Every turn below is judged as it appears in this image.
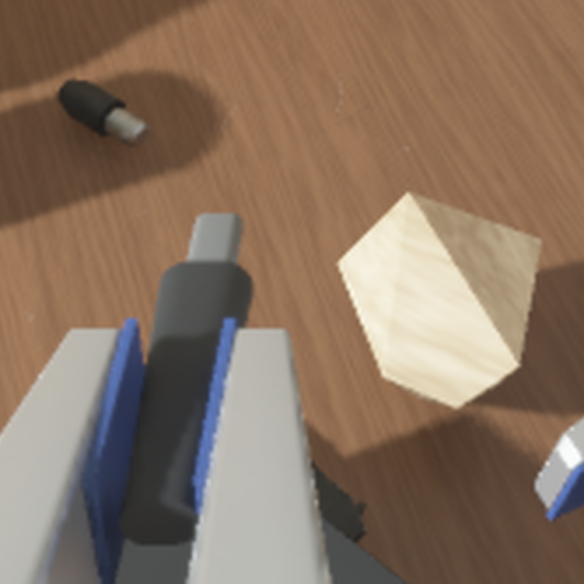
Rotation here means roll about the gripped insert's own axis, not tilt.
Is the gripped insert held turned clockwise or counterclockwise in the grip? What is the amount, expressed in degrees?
counterclockwise, 1 deg
